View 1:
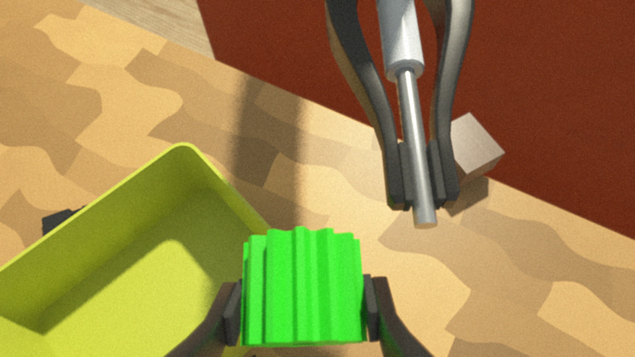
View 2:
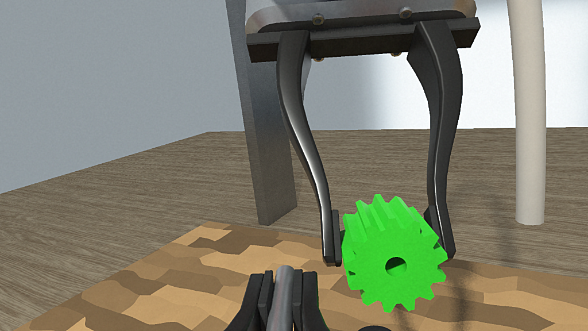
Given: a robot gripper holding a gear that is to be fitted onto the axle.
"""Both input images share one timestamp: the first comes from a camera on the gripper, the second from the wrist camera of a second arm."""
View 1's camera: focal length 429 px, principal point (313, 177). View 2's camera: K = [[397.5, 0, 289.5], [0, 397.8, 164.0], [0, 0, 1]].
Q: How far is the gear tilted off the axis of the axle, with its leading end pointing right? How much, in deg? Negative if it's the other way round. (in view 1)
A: 0
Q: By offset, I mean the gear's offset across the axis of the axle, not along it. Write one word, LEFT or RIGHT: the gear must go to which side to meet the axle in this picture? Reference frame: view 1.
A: RIGHT
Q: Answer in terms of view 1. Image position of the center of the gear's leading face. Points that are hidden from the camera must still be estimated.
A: (302, 243)
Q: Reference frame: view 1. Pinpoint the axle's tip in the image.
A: (426, 226)
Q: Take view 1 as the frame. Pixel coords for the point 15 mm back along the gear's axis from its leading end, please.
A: (303, 304)
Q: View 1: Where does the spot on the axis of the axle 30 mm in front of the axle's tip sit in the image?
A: (443, 354)
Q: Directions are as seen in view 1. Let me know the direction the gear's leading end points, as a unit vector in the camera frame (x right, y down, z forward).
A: [-0.03, -0.91, 0.40]
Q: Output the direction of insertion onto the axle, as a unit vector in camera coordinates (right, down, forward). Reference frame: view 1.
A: [-0.03, -0.91, 0.40]
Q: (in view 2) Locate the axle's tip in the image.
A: (285, 274)
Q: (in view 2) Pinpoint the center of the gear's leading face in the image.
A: (396, 266)
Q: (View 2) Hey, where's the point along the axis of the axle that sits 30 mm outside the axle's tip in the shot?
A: (290, 234)
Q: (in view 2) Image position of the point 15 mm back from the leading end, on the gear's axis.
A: (385, 245)
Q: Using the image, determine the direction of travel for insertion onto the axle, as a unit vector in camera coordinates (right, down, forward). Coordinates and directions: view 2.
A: [-0.04, 0.21, -0.98]
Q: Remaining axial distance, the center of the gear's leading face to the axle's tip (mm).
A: 3.0 mm
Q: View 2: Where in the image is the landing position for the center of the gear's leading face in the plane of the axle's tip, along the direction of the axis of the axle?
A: (398, 271)
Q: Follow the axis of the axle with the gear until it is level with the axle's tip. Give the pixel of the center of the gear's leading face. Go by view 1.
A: (302, 232)
